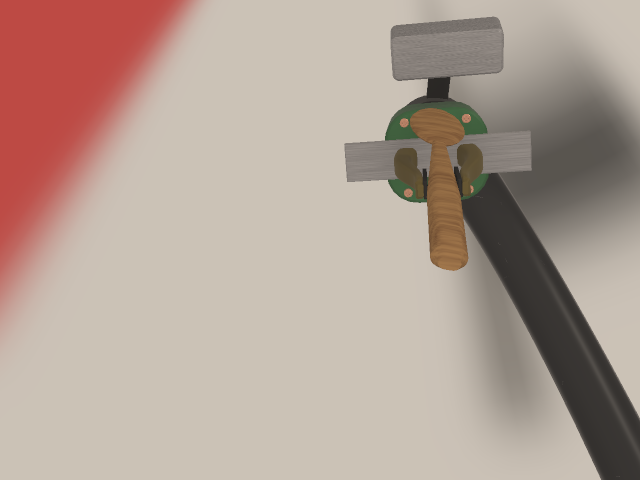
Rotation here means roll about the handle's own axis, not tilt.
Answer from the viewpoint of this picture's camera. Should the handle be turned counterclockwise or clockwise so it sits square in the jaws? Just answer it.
counterclockwise
